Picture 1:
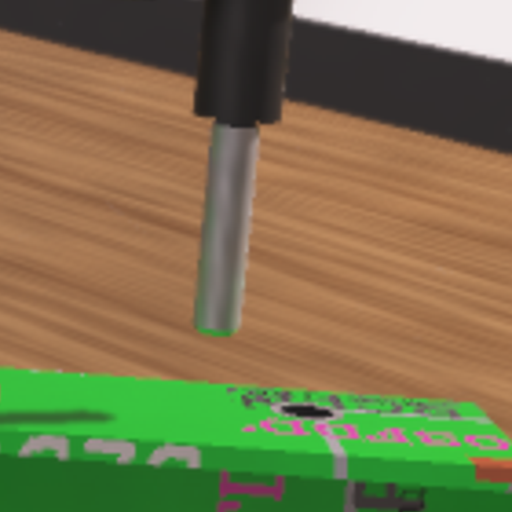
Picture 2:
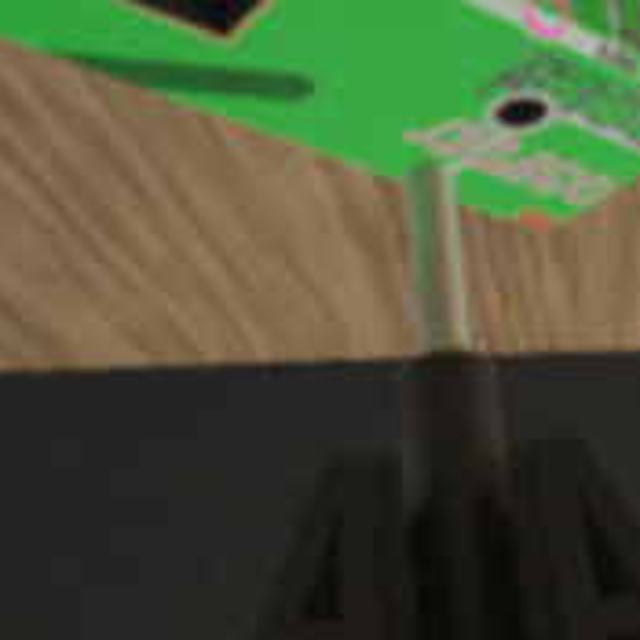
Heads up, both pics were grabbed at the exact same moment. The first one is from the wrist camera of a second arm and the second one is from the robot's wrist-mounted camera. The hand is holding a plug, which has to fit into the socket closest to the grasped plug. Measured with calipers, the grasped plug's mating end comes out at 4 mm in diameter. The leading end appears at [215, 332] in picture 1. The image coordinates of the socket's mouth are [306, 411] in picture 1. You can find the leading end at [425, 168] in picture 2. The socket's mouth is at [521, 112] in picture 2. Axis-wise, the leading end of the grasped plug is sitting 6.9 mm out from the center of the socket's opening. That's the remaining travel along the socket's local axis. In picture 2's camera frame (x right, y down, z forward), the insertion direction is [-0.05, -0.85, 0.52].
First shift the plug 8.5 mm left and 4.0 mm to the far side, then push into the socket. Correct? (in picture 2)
Not yet. That move goes the wrong way. Shift the plug 8.5 mm right and 4.0 mm to the far side. Then slide it straight in.
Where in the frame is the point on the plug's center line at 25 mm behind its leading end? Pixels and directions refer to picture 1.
[245, 32]
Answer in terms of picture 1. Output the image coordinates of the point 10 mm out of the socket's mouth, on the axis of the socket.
[318, 297]
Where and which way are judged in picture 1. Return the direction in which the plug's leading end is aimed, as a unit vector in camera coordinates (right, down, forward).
[-0.07, 0.98, 0.20]
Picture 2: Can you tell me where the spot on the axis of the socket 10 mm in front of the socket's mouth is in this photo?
[535, 212]
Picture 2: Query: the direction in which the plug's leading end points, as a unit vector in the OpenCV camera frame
[-0.04, -0.86, 0.51]
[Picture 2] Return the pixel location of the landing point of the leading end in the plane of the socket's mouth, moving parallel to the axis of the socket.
[418, 99]
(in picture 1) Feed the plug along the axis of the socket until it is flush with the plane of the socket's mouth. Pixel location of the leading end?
[207, 413]
